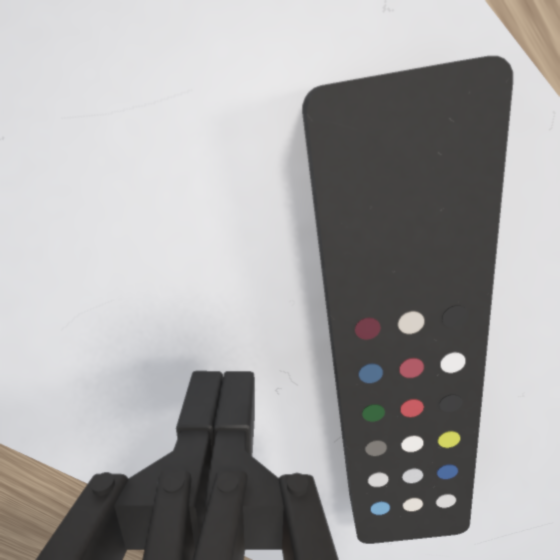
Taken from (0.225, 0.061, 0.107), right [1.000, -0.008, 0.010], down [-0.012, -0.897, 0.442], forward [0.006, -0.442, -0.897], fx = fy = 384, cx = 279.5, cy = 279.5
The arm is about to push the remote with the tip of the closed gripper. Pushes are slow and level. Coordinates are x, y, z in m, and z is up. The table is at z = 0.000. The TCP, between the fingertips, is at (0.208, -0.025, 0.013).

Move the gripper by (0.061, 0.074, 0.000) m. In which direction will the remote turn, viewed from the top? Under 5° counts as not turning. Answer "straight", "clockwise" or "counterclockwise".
clockwise
